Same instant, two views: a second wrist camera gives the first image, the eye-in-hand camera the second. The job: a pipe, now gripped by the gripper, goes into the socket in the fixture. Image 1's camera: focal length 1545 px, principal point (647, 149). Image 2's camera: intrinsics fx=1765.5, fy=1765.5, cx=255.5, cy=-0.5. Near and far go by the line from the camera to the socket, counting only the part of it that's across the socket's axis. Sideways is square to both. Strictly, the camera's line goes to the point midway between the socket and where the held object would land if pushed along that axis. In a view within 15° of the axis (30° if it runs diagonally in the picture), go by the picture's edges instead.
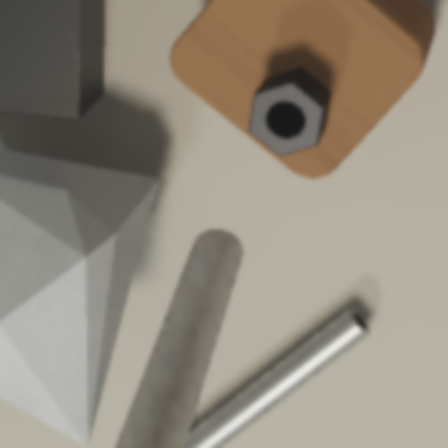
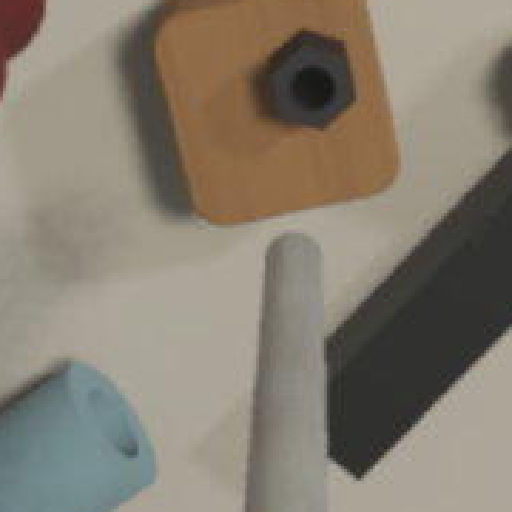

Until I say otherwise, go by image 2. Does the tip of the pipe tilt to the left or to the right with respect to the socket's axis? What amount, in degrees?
1° right
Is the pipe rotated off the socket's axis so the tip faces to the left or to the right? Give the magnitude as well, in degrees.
1° right
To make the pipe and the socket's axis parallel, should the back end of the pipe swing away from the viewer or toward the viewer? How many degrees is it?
5° away
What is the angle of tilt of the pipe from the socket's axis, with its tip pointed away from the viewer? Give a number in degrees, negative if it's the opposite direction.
5
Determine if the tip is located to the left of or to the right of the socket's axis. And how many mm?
3.7 mm left
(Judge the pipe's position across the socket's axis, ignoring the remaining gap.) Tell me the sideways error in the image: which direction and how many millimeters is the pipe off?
Left, 3.7 mm
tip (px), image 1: (217, 251)
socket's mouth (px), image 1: (285, 120)
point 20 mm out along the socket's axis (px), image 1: (266, 152)
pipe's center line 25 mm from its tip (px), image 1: (190, 331)
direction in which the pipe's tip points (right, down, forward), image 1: [-0.11, -0.37, 0.92]
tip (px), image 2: (293, 259)
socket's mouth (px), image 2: (312, 88)
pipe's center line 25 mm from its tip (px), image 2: (291, 326)
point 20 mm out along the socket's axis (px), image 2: (314, 126)
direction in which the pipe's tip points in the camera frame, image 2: [0.03, -0.16, 0.99]
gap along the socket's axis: 73.7 mm
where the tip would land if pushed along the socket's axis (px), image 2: (290, 89)
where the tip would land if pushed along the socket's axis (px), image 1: (300, 108)
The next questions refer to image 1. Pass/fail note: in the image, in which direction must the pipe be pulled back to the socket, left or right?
Left
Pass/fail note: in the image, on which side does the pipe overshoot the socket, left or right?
Right
